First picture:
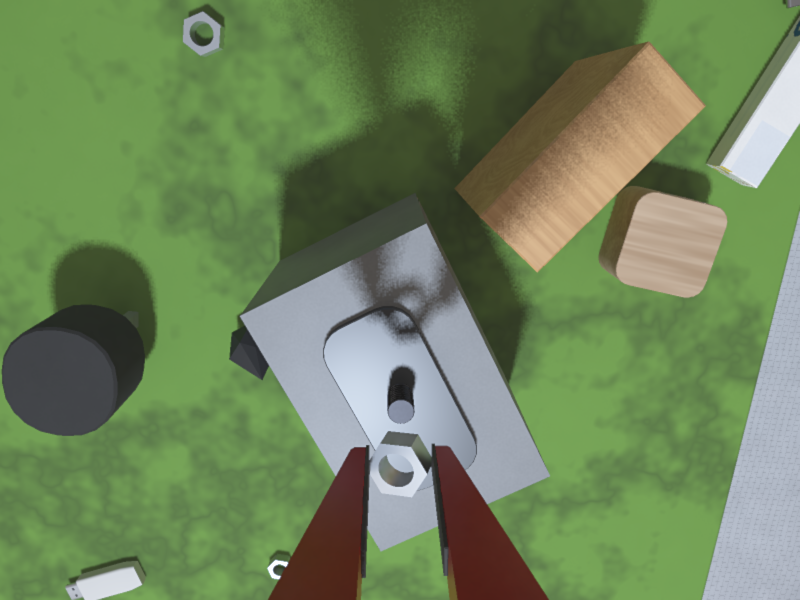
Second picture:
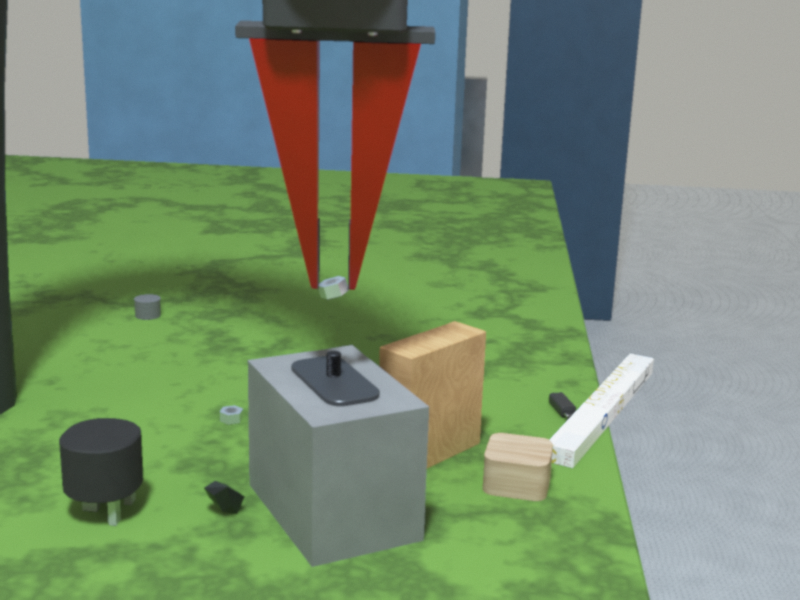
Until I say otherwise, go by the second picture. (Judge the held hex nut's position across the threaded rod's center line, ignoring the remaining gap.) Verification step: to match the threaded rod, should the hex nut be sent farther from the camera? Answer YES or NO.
NO
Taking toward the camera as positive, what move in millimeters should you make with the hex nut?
3.1 mm
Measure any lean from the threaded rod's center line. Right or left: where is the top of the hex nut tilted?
left
